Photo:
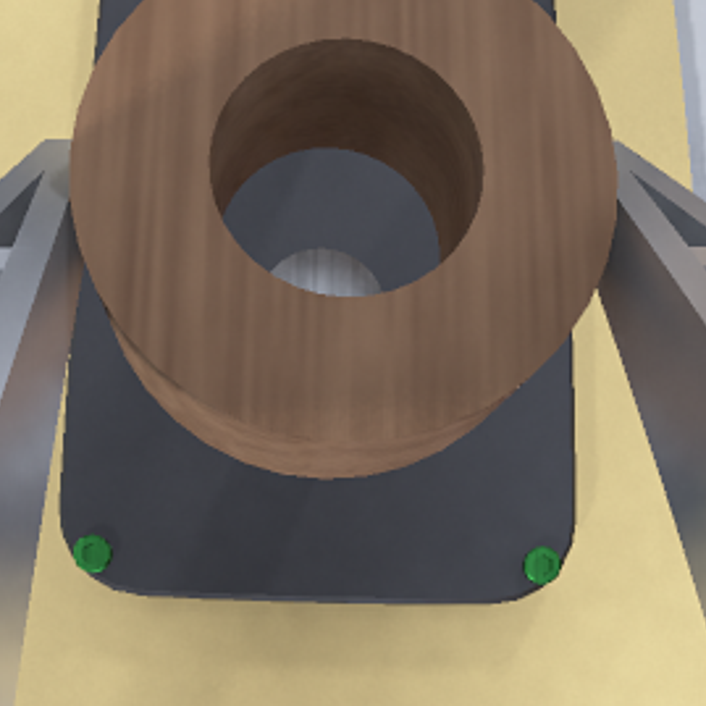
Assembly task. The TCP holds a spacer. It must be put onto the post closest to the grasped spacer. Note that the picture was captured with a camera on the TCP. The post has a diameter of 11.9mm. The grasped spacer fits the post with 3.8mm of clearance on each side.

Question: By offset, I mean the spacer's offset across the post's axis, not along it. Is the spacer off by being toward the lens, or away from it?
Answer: Away from the lens, 2.8 mm.
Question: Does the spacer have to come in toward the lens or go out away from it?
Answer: in
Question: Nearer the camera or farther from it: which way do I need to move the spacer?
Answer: Nearer the camera.
